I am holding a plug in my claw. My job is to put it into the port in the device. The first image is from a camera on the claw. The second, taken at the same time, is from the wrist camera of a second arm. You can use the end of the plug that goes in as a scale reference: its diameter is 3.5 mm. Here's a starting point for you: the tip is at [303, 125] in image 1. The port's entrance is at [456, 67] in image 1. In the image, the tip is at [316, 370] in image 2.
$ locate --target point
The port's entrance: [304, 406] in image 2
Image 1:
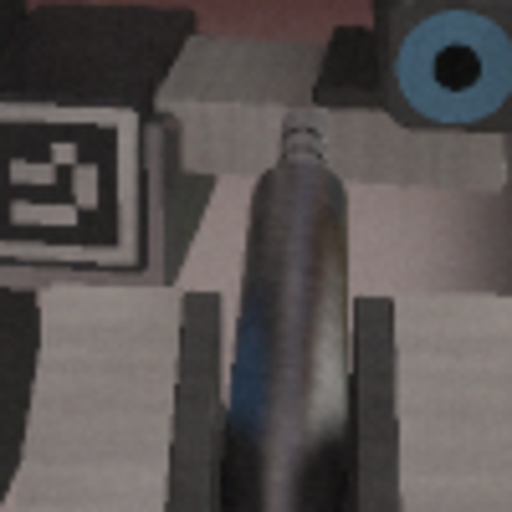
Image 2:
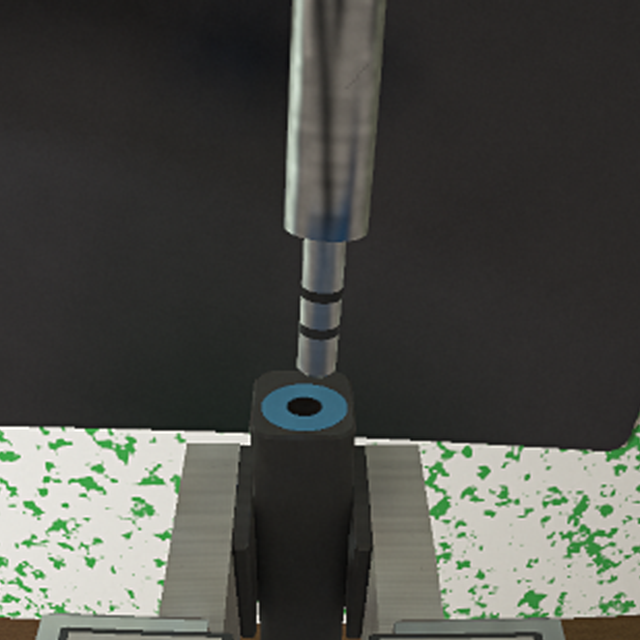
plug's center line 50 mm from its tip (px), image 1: [281, 503]
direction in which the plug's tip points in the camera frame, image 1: [0.06, -0.51, 0.86]
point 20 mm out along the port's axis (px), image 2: [304, 241]
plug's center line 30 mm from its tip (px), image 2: [337, 34]
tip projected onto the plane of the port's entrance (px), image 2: [314, 474]
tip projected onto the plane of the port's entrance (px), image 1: [304, 75]
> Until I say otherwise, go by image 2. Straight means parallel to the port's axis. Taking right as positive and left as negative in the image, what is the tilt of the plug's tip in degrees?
-3°
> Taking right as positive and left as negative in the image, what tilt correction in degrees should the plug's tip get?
3°
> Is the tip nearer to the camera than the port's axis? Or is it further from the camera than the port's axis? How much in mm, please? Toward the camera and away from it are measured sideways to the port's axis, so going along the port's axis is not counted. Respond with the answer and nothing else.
nearer, 12.5 mm
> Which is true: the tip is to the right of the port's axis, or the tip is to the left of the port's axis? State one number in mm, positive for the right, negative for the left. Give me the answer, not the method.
1.2
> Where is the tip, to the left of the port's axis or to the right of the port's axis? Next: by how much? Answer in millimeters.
right, 1.2 mm
